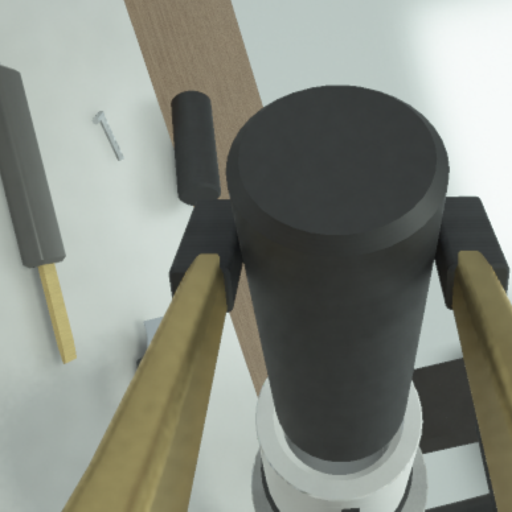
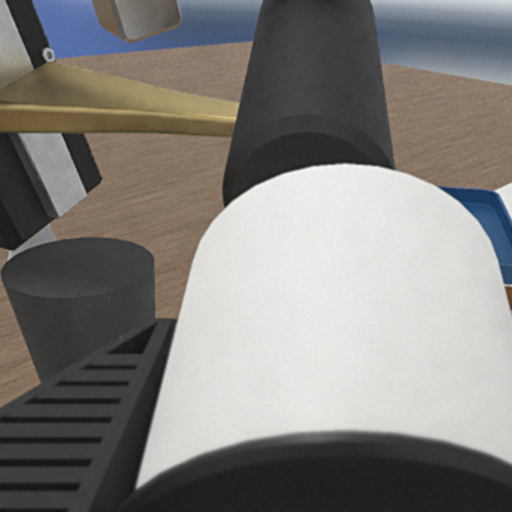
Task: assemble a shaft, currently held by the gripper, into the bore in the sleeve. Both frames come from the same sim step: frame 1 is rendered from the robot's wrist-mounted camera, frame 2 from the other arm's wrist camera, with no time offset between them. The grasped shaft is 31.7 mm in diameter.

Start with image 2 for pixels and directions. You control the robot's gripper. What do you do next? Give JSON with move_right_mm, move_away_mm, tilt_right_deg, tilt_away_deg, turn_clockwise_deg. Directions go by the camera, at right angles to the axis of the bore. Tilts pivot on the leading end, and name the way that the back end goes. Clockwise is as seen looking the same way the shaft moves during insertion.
{"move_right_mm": 6.2, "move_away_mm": -0.8, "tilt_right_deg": 1, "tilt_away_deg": -1, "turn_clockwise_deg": 0}
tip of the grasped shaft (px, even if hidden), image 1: [340, 397]
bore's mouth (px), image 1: [338, 413]
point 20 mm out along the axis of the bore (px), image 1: [339, 383]
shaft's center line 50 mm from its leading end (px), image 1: [339, 294]
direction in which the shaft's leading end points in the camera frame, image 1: [0.02, 0.61, 0.80]
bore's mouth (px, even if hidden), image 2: [345, 301]
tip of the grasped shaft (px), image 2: [310, 206]
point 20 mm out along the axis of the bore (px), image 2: [345, 223]
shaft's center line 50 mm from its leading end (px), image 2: [315, 87]
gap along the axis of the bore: 26.0 mm
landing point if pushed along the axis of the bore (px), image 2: [304, 303]
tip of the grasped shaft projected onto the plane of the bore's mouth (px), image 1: [338, 436]
